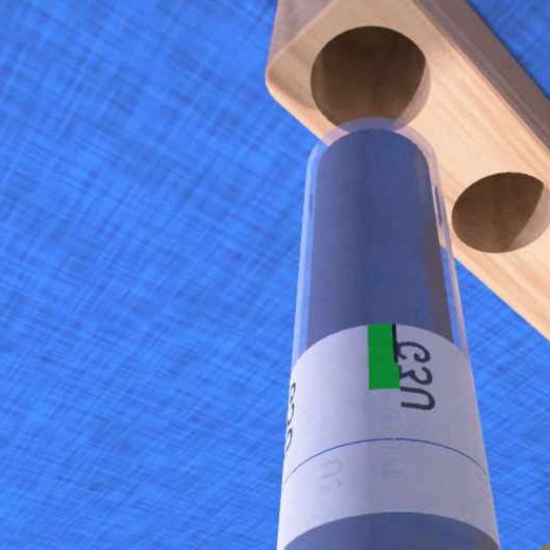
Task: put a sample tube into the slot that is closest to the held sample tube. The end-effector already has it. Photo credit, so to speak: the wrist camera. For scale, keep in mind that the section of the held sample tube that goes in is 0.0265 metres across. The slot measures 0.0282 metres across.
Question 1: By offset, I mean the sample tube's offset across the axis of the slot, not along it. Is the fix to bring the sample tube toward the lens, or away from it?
Toward the lens, 2.3 mm.
